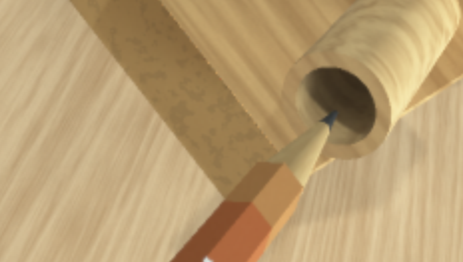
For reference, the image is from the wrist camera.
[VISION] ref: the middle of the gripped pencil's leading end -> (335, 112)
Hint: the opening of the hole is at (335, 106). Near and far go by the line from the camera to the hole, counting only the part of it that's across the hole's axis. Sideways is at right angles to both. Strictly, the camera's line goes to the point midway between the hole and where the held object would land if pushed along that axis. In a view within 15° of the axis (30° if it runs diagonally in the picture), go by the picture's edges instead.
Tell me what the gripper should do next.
It's lined up and straight, so push it straight in.
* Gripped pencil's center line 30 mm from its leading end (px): (247, 222)
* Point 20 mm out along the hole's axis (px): (281, 173)
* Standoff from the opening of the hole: 0.2 mm
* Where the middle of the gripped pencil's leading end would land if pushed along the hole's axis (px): (335, 112)
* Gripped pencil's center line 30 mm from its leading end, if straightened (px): (248, 222)
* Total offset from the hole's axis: 1.1 mm
